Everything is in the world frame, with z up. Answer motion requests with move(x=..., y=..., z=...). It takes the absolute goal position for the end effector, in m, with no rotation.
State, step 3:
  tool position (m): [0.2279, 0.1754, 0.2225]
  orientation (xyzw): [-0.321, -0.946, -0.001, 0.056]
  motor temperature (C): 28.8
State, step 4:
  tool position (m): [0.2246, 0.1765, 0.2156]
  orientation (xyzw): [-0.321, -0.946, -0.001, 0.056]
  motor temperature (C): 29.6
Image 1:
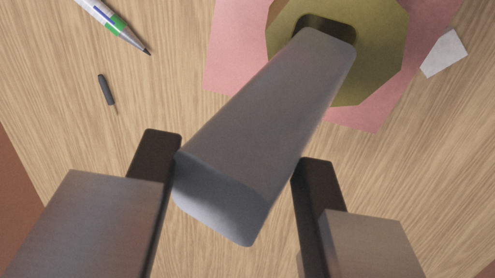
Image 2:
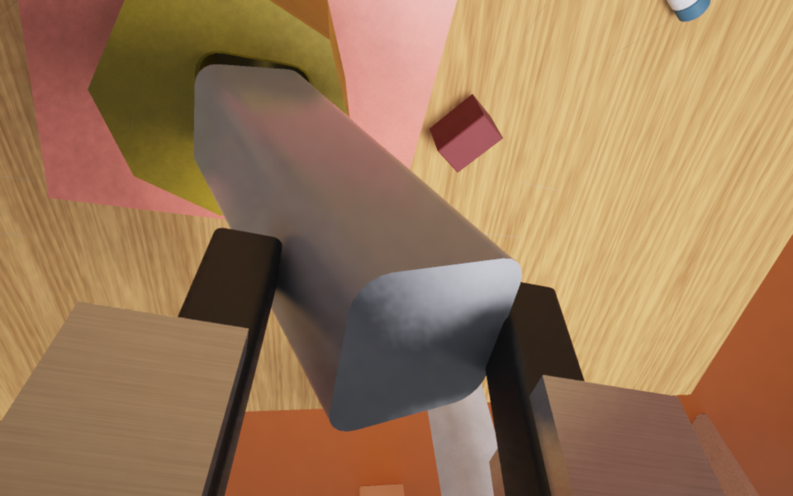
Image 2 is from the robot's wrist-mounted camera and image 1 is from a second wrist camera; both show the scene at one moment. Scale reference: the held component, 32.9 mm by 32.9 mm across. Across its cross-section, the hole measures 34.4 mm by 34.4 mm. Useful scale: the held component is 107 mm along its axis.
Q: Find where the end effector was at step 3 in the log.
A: [0.2279, 0.1754, 0.2225]
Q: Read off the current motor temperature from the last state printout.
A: 29.6 C
